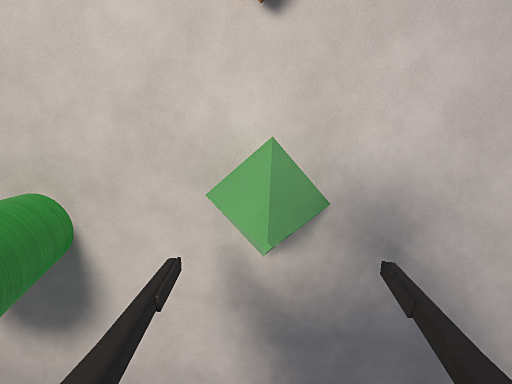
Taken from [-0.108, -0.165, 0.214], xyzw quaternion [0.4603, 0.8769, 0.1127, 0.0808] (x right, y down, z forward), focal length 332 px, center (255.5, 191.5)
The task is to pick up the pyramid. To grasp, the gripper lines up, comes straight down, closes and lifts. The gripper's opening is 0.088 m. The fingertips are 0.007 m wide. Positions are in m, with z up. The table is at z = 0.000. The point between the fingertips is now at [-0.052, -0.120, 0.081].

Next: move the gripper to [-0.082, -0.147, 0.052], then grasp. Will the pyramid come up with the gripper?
No

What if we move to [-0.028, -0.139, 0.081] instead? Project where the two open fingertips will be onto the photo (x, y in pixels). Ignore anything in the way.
[119, 280] and [311, 284]

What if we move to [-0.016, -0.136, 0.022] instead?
[154, 247] and [292, 249]
